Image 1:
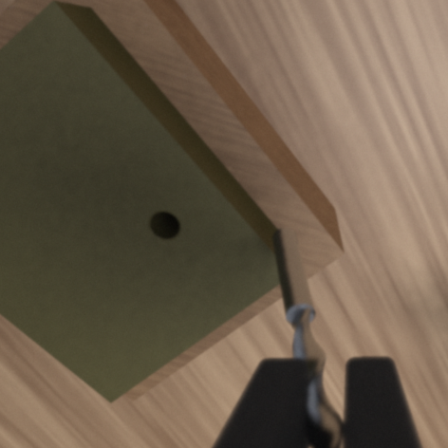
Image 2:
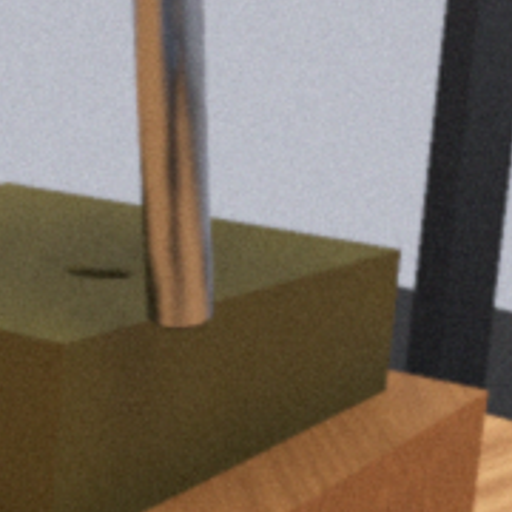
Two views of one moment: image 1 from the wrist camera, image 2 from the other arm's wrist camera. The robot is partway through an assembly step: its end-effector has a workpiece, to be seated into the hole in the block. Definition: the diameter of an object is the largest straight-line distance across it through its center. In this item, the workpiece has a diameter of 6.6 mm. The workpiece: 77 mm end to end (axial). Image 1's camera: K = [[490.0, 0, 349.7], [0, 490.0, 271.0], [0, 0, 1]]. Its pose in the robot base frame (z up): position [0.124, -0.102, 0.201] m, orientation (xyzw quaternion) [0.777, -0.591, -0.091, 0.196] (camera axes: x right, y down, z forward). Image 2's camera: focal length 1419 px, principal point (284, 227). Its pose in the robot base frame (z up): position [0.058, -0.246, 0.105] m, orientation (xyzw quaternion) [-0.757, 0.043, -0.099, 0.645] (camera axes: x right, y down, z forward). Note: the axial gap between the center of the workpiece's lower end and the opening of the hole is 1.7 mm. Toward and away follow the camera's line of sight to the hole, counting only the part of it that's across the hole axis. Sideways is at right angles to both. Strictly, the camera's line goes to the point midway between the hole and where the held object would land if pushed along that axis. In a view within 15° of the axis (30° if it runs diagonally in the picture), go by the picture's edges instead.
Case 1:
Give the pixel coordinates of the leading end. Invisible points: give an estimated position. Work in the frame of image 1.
(284, 236)
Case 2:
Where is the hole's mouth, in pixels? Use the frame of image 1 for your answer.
(164, 226)
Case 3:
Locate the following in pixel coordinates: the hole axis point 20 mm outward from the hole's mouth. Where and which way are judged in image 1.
(142, 254)
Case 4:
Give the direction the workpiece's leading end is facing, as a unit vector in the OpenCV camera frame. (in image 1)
[-0.21, -0.57, 0.80]
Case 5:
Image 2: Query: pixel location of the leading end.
(180, 319)
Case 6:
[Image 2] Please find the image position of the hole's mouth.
(99, 271)
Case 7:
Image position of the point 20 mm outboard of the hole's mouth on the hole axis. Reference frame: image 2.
(112, 105)
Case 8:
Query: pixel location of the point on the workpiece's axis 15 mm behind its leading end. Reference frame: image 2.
(174, 175)
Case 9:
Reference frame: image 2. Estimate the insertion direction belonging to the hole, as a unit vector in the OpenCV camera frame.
[-0.09, 0.98, 0.15]
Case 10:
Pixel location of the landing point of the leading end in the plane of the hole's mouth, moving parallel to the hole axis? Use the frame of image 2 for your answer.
(178, 336)
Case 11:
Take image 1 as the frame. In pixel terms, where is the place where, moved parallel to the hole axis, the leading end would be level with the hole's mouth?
(284, 234)
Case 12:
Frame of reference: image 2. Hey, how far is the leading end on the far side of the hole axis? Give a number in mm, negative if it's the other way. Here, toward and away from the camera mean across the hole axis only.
-31
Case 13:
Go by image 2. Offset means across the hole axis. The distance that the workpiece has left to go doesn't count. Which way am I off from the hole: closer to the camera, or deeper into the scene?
Closer to the camera.
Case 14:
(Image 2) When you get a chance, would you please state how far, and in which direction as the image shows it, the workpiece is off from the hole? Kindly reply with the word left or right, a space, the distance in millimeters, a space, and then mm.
right 9 mm
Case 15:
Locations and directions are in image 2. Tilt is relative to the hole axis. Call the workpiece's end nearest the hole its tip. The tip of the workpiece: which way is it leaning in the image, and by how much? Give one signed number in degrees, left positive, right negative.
-7°
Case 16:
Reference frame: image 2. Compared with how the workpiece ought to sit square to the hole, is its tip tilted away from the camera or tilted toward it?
Away from the camera
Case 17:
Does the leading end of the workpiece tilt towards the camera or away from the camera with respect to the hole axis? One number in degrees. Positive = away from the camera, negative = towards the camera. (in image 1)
-6
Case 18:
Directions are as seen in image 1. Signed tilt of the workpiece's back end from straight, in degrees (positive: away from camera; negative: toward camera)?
+6°
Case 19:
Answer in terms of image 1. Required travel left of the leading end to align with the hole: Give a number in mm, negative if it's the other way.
+30
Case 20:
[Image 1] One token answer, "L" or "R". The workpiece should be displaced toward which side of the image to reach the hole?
L
